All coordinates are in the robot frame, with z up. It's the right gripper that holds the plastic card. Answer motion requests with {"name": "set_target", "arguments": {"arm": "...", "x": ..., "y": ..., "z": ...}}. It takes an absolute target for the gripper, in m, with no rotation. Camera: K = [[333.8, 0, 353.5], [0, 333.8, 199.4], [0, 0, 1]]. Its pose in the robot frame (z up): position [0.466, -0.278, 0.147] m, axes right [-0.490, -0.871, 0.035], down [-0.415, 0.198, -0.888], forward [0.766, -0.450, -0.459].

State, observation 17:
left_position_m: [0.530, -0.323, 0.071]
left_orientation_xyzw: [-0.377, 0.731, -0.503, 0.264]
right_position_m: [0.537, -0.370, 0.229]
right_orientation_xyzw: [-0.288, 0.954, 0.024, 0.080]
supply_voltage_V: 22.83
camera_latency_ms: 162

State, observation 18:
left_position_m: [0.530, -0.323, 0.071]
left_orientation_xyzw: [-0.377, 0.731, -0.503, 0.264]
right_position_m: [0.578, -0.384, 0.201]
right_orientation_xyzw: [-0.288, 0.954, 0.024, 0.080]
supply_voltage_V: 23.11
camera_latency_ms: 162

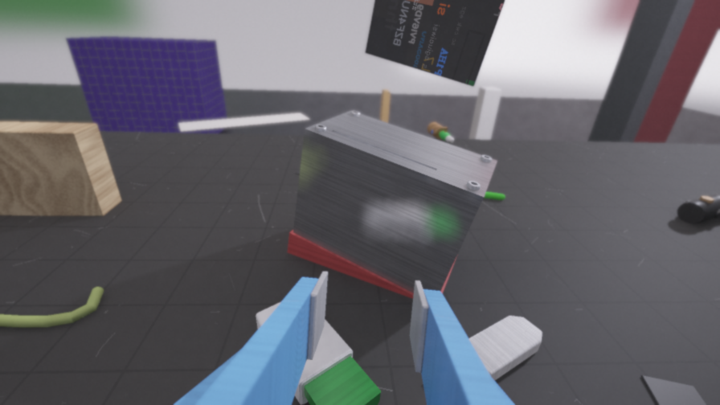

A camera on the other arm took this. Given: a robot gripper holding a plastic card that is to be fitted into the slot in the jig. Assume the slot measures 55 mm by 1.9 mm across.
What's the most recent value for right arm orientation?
[-0.288, 0.954, 0.024, 0.080]

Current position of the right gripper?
[0.578, -0.384, 0.201]

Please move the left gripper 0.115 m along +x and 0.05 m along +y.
{"name": "set_target", "arguments": {"arm": "left", "x": 0.645, "y": -0.273, "z": 0.071}}
